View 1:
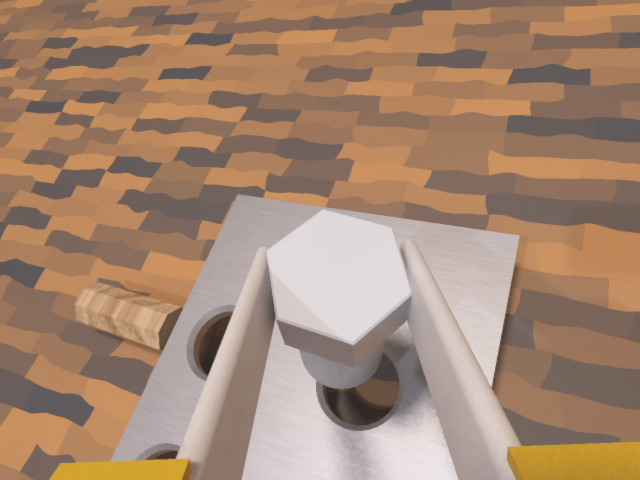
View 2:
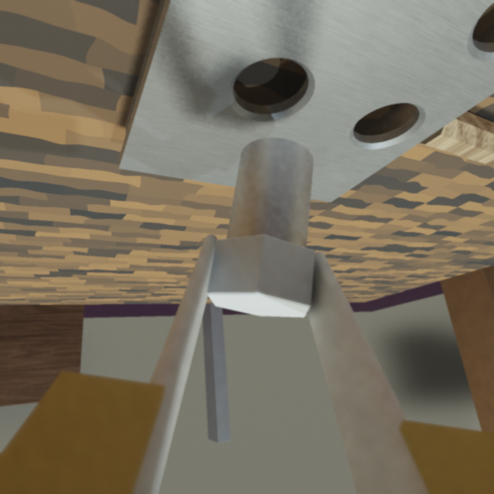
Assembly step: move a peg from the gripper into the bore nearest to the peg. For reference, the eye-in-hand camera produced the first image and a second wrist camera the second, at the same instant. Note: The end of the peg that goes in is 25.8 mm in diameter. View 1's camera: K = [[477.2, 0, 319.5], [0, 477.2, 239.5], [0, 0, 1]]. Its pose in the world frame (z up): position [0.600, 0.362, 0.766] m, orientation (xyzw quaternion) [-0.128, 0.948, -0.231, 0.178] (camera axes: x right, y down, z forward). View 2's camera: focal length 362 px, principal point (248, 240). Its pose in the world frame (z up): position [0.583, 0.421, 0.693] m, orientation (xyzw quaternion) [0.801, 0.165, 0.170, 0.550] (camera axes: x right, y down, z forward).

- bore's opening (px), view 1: (359, 382)
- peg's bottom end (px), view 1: (341, 347)
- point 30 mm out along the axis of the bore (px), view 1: (337, 359)
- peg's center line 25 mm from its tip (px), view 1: (339, 316)
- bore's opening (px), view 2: (271, 93)
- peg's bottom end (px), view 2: (276, 160)
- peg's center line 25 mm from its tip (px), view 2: (268, 225)
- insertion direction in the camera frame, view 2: [-0.09, -0.94, 0.34]
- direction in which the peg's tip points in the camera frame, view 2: [0.14, -0.93, 0.35]
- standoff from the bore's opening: 25 mm
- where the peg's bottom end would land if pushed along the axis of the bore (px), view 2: (269, 103)
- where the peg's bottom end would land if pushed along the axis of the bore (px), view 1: (358, 367)
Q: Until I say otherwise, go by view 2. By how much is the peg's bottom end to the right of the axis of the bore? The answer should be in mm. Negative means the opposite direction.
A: -1
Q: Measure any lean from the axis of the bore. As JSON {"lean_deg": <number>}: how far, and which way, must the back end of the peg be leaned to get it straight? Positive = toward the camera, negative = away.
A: {"lean_deg": -2.8}
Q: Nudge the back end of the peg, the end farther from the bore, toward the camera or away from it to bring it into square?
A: Away from it
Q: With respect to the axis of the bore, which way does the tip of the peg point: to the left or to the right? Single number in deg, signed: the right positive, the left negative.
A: 12.8
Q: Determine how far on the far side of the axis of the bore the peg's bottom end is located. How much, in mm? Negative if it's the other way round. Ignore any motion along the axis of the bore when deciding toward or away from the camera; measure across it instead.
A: 5
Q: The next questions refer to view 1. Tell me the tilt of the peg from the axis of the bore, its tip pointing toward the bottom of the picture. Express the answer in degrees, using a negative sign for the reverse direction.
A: 0.9
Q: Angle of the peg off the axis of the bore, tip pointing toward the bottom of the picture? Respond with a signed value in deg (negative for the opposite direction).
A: 0.9
